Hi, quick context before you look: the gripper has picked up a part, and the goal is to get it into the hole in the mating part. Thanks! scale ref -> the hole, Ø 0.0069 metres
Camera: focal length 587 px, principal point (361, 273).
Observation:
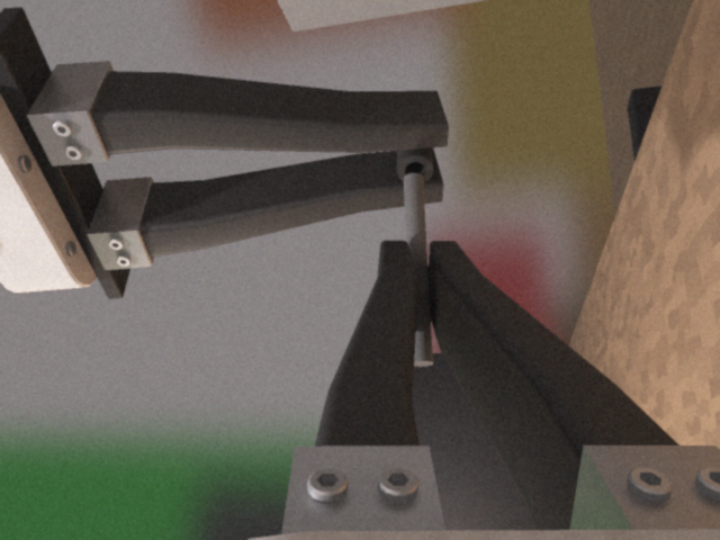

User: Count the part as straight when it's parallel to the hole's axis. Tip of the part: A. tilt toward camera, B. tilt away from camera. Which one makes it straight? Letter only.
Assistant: B

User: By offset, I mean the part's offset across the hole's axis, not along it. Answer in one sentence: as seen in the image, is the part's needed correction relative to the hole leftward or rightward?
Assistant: Its needed correction is rightward.

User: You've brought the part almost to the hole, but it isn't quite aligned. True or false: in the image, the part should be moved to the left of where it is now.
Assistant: False

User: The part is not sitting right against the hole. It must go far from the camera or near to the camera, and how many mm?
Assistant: Near to the camera, by 1.5 mm.
